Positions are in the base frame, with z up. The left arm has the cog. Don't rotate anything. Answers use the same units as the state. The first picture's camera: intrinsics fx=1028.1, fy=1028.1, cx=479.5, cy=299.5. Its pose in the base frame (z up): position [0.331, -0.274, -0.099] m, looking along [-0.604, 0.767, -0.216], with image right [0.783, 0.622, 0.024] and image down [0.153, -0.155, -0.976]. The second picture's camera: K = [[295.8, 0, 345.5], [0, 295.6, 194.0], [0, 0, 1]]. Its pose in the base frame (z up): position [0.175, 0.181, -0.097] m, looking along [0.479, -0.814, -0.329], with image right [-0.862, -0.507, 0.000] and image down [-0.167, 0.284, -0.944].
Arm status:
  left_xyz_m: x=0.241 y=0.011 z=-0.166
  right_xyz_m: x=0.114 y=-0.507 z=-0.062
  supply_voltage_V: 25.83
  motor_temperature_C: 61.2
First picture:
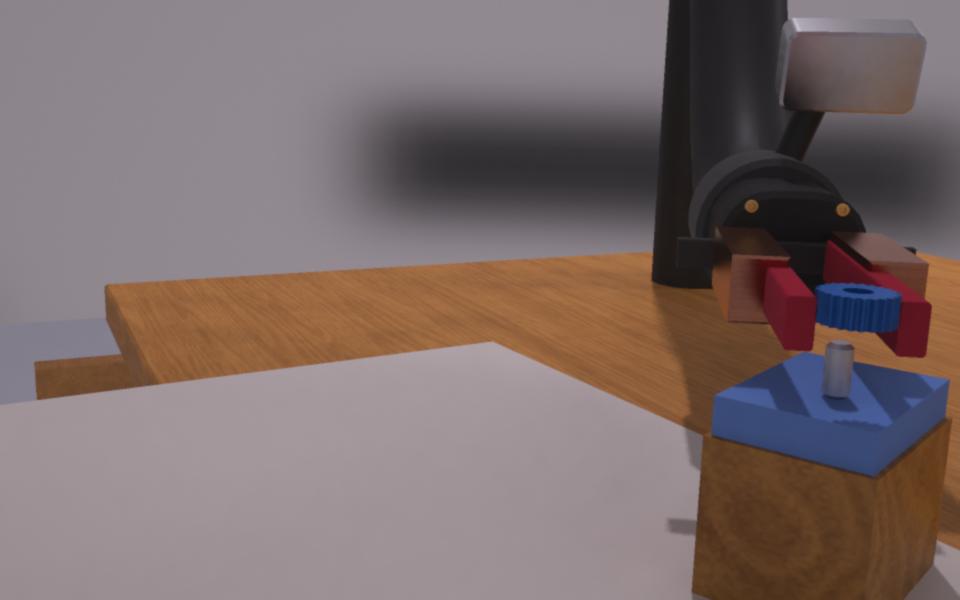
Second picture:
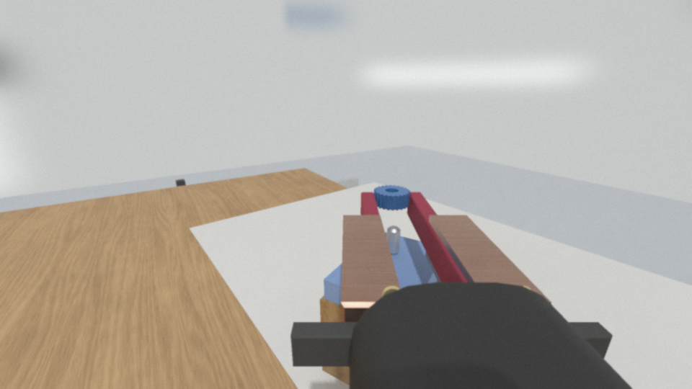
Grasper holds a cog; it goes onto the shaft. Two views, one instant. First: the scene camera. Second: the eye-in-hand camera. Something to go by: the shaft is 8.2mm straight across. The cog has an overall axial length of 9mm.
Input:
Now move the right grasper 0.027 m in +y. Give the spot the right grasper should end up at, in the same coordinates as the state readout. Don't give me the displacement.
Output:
x=0.114 y=-0.480 z=-0.062

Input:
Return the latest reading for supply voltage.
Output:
25.83 V
